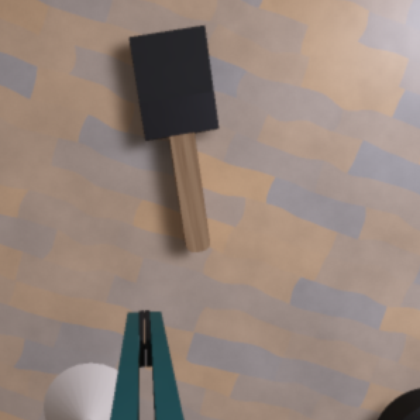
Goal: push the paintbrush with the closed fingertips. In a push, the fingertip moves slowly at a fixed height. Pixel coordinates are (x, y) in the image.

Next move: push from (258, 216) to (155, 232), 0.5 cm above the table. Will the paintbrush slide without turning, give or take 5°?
No.
